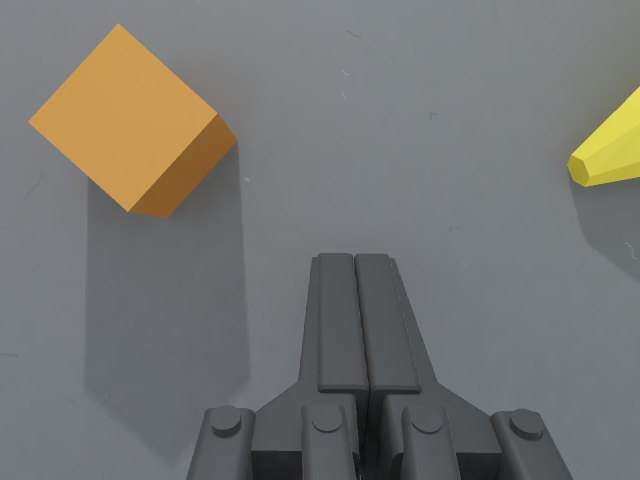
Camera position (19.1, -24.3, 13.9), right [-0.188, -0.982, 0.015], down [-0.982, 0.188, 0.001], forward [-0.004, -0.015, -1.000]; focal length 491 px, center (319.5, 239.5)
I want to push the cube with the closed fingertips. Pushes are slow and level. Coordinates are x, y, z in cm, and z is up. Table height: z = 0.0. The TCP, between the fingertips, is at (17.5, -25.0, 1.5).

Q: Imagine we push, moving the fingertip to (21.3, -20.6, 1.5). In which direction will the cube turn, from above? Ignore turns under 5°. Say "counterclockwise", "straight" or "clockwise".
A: clockwise
